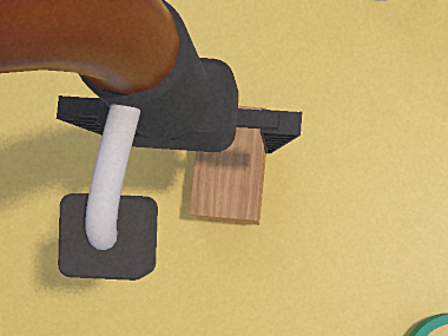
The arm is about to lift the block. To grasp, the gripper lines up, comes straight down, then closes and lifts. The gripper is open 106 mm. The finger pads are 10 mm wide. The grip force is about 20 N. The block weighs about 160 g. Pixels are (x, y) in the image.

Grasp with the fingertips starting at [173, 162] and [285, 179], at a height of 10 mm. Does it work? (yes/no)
yes
